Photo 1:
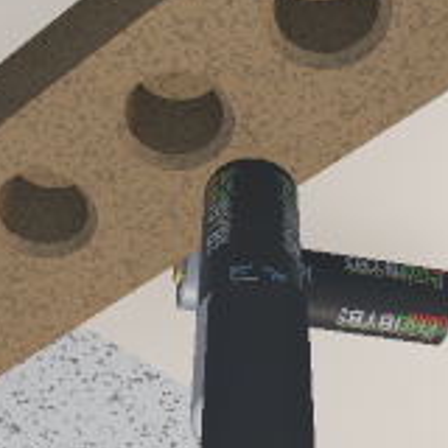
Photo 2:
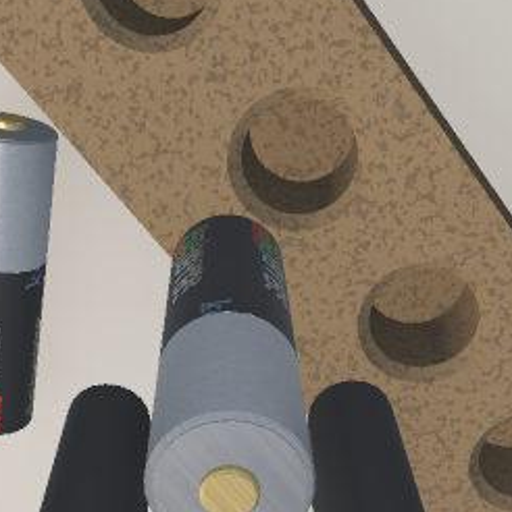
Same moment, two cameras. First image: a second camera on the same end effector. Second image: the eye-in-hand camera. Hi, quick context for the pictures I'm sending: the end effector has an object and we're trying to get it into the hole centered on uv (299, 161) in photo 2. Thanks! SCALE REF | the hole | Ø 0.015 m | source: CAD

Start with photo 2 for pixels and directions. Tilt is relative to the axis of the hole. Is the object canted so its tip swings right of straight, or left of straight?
Left
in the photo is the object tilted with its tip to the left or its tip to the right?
left
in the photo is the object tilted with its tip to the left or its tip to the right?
left
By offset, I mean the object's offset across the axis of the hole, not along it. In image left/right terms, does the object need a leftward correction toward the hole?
No
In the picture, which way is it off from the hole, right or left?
left
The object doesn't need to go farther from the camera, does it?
No, it doesn't.
